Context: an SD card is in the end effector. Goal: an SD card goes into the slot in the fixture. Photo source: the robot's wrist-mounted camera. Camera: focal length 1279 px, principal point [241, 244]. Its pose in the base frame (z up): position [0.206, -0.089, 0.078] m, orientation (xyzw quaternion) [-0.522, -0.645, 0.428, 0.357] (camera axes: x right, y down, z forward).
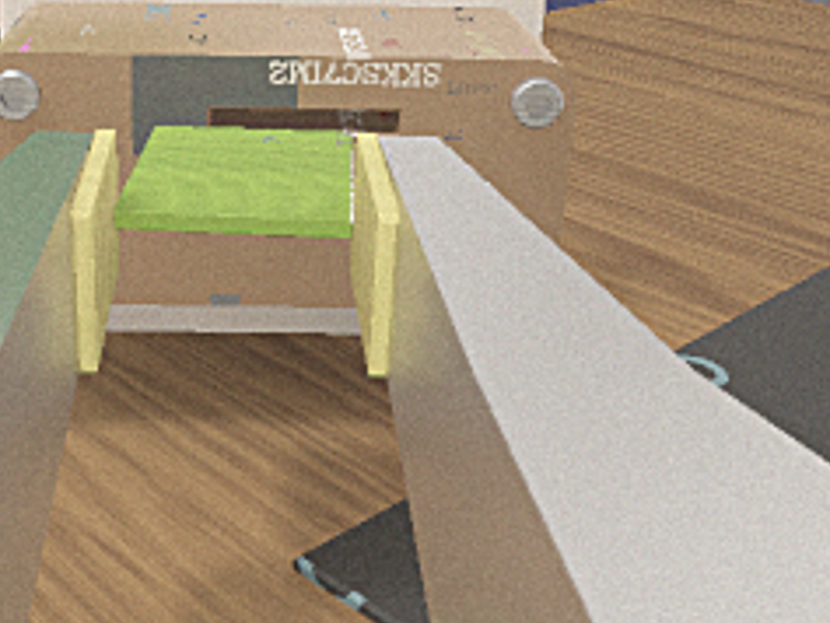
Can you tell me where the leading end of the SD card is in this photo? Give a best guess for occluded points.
[253, 136]
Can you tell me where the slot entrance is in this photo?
[304, 121]
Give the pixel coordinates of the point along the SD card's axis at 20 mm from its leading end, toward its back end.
[241, 187]
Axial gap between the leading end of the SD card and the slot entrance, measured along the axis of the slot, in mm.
11 mm
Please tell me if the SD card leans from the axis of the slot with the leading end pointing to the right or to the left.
right
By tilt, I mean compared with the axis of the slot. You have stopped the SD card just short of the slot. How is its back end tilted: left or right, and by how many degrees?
Left, 4.1°
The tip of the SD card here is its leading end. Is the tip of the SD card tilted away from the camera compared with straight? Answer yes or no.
yes
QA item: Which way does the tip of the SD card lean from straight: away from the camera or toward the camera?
The tip leans 1.9° away from the camera.
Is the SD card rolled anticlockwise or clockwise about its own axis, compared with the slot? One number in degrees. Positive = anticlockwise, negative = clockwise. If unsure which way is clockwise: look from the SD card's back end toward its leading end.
0.0
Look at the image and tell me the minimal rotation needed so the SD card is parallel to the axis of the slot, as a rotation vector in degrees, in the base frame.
[0, 1, 4]
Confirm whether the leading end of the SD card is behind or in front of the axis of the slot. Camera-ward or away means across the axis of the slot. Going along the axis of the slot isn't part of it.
in front
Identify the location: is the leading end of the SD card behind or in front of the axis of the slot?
in front
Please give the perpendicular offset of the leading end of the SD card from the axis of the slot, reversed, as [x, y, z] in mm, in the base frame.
[-1.4, 6.7, -1.4]
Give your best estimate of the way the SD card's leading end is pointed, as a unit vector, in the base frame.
[-0.99, -0.12, -0.03]
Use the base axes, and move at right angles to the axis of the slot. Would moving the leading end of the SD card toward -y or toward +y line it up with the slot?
+y
